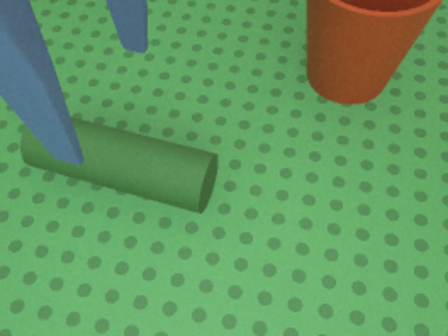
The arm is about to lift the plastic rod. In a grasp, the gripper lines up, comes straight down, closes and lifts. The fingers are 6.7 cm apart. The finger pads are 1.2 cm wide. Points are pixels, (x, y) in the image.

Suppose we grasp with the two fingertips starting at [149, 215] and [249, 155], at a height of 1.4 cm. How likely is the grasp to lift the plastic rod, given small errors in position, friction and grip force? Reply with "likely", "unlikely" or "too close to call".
too close to call
